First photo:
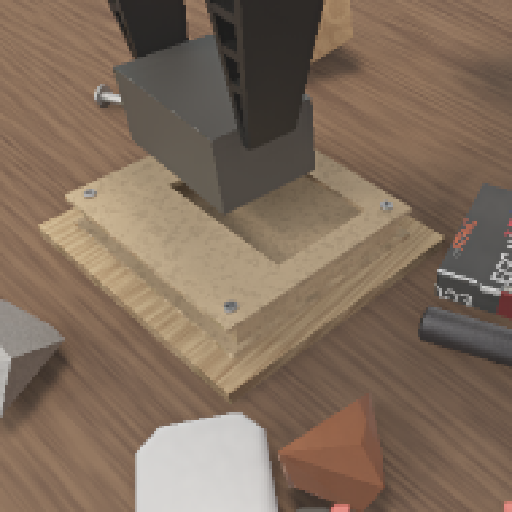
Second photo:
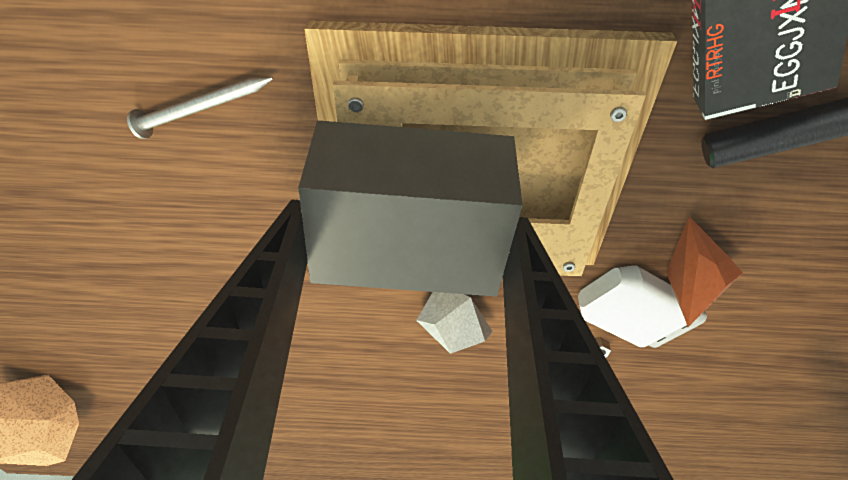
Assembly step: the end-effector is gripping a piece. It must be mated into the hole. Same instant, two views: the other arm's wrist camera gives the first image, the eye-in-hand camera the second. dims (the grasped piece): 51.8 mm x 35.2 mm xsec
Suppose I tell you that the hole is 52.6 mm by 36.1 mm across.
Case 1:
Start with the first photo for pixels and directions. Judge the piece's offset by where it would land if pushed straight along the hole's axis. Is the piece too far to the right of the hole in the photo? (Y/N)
N
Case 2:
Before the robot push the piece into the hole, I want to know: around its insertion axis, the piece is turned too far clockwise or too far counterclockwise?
Too far clockwise
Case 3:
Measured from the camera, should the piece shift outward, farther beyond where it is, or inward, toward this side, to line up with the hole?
Inward
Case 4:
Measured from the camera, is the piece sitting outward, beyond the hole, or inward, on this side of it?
Outward
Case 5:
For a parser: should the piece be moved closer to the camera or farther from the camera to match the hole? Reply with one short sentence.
It should be moved closer to the camera.
